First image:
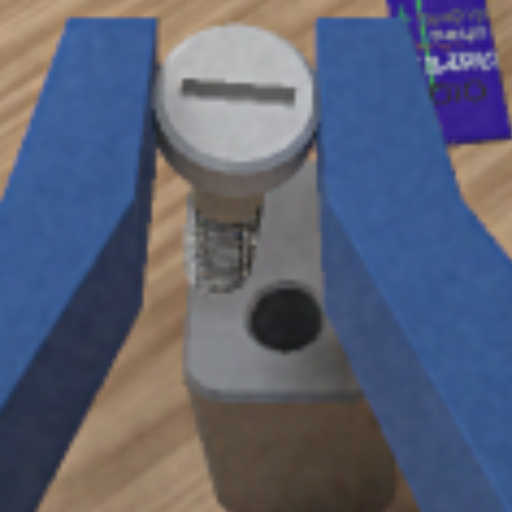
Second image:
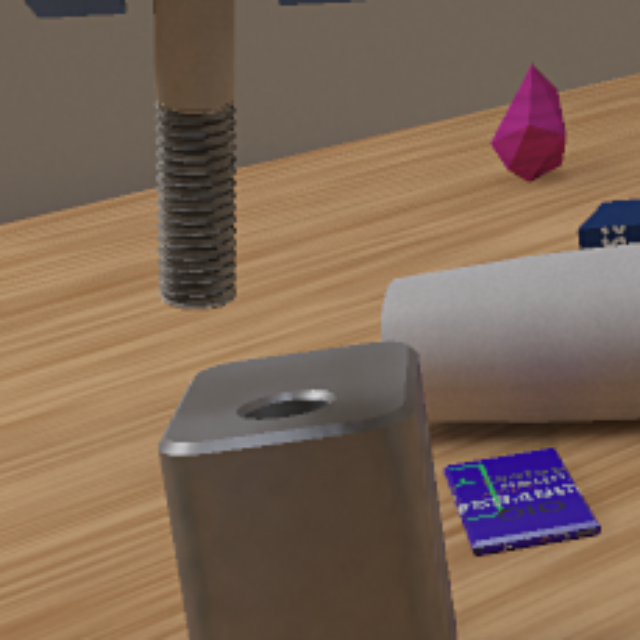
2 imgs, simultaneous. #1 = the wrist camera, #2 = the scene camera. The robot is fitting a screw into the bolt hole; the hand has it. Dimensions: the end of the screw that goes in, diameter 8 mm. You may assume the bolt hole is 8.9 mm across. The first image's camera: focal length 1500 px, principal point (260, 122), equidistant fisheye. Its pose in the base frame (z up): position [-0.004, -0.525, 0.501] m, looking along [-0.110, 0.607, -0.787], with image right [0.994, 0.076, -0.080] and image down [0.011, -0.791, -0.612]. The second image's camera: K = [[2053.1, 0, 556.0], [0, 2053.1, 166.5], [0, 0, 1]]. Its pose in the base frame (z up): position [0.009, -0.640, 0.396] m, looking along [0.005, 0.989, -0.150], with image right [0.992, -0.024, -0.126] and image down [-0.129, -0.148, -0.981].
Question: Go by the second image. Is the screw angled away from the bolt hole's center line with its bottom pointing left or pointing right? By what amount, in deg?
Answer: Left, 8 degrees
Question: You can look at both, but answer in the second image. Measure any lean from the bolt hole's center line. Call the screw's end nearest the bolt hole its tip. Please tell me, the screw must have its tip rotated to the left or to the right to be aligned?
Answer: To the right.
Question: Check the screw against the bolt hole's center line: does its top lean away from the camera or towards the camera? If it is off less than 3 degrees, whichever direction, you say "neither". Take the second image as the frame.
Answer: Towards
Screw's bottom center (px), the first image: (217, 265)
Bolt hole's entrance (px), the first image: (286, 316)
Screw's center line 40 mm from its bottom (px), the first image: (237, 98)
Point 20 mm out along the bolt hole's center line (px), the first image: (274, 223)
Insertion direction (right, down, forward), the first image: [0.08, 0.61, 0.79]
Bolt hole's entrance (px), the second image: (286, 404)
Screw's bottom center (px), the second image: (197, 297)
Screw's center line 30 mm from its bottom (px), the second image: (194, 9)
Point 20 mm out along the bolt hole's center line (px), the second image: (257, 214)
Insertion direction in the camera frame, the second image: [0.13, 0.98, 0.15]
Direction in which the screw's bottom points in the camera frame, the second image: [-0.04, 0.95, 0.31]
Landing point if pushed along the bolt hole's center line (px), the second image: (216, 415)
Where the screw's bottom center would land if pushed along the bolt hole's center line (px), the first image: (228, 320)
